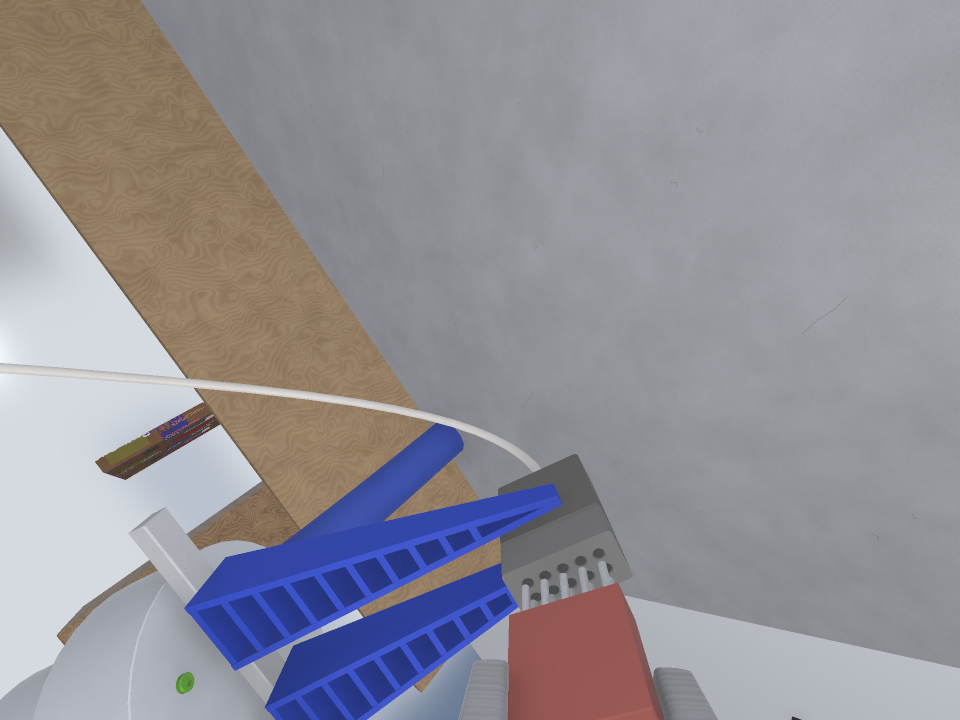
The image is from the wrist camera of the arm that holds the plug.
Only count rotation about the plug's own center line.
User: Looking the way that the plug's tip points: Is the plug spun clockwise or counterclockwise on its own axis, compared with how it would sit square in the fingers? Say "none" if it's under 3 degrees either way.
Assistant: Counterclockwise
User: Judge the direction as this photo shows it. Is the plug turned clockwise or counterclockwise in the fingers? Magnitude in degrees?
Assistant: 23 degrees counterclockwise
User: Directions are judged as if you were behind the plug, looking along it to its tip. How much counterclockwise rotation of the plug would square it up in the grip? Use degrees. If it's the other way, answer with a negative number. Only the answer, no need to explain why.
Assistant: -23
